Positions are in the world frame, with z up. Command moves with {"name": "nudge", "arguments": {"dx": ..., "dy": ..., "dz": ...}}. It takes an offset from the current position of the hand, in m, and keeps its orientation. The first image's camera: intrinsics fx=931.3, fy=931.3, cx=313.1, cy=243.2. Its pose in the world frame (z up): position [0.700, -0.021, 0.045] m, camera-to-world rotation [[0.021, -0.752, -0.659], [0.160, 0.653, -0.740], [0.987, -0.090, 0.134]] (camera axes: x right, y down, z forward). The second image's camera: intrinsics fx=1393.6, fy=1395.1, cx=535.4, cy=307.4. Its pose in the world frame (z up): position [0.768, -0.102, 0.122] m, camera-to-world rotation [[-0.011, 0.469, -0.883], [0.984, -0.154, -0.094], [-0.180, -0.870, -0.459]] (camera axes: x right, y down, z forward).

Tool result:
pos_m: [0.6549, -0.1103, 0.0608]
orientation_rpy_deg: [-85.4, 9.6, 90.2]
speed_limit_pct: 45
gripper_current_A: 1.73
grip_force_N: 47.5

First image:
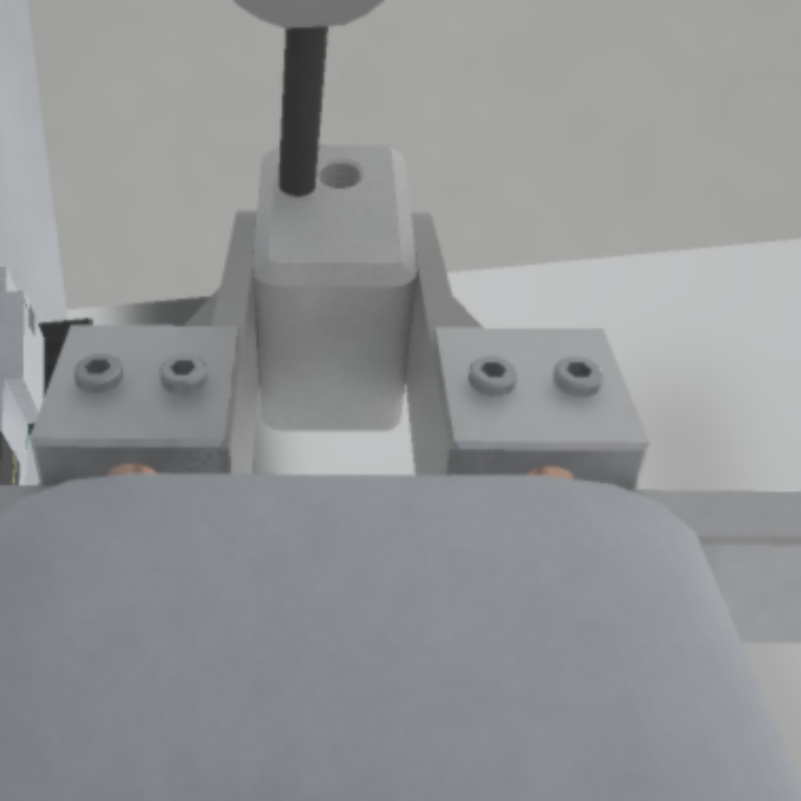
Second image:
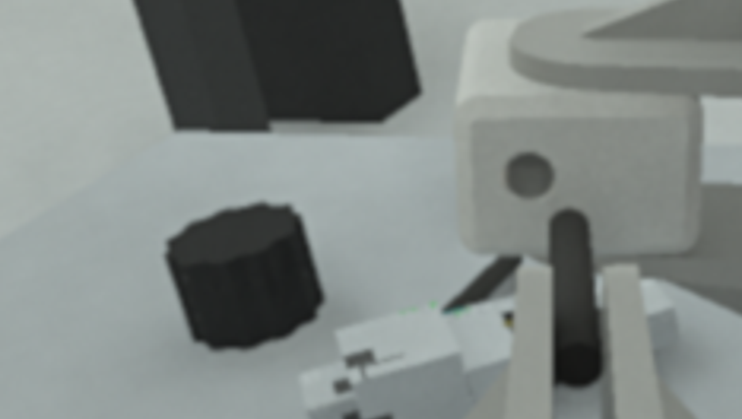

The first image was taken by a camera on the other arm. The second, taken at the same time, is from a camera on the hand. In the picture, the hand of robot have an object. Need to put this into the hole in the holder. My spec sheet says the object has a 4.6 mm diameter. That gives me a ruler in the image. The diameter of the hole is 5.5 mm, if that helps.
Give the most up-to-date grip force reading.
47.5 N
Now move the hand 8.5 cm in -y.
{"name": "nudge", "arguments": {"dx": 0.0000, "dy": -0.0850, "dz": 0.0000}}
